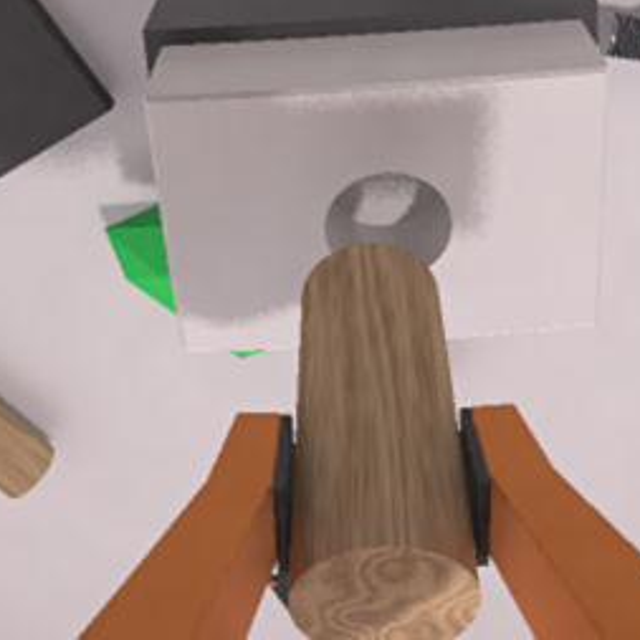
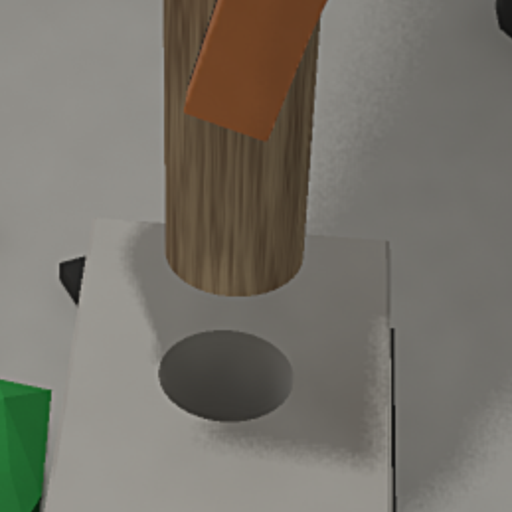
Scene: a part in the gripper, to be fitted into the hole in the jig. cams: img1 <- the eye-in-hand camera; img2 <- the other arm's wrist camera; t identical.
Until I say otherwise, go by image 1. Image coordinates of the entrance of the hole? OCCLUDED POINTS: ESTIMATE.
(388, 228)
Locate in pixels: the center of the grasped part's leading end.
(370, 299)
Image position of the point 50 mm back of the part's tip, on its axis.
(380, 516)
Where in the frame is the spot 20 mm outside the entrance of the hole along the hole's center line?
(393, 288)
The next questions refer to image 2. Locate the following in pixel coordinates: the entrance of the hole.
(226, 375)
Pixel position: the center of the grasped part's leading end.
(234, 252)
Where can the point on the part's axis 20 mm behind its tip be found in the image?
(237, 147)
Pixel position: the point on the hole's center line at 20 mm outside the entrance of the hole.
(230, 284)
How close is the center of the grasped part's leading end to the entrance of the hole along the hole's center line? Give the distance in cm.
2.34 cm
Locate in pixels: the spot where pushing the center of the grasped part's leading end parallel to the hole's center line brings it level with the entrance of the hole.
(229, 359)
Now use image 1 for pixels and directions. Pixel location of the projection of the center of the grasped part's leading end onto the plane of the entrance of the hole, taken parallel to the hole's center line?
(366, 228)
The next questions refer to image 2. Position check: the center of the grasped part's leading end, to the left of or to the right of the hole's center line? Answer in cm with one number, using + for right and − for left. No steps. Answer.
0.04
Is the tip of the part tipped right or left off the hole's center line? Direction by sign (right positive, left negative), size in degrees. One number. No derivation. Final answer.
1
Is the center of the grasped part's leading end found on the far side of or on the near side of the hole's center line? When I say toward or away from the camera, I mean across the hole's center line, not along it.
Far side
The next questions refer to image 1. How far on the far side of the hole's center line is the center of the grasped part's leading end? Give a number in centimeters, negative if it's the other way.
-0.03
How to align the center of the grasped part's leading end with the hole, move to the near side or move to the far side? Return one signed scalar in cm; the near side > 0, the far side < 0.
-0.03
